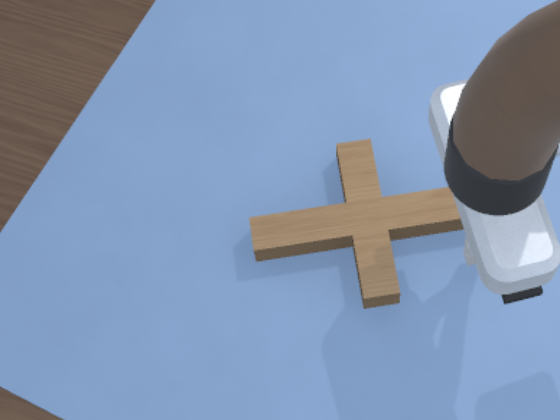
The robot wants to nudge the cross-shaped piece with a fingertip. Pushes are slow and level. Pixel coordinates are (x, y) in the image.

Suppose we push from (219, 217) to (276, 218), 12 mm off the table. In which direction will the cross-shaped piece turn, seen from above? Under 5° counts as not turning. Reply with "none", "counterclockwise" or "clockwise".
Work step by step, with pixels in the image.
In the image, it goes mostly right.
The center of mass is at (367, 222).
The push's line passes through the center of mass.
Pushing right, through the center of mass, slides it with almost no turn.
Answer: none
